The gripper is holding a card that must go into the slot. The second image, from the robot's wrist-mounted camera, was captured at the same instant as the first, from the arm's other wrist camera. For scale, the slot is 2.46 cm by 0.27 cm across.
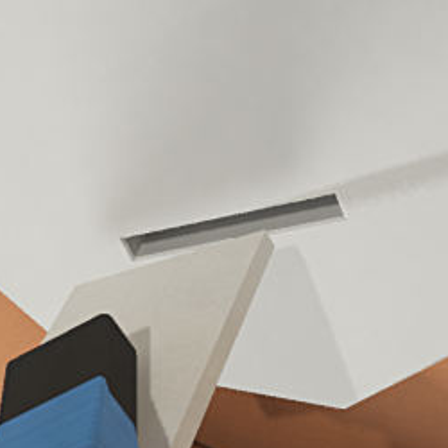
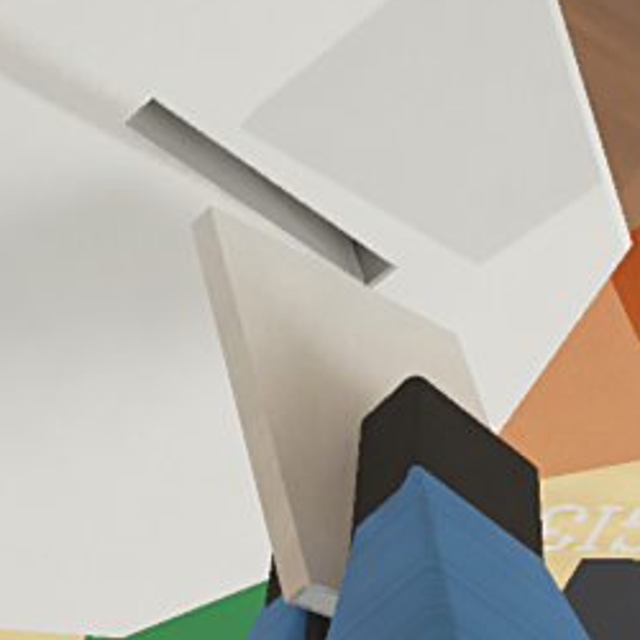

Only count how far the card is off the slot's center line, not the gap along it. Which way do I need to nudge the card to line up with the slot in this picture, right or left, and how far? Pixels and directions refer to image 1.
Right, 3.7 mm
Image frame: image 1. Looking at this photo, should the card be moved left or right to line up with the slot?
It should be moved right.
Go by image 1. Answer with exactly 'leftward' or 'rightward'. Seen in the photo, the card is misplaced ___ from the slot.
leftward
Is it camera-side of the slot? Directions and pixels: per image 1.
No.
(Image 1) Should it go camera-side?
Yes.
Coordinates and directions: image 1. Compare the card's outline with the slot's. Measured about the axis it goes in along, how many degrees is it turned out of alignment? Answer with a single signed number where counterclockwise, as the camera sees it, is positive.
+5 degrees
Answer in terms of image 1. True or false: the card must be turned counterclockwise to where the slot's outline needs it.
False
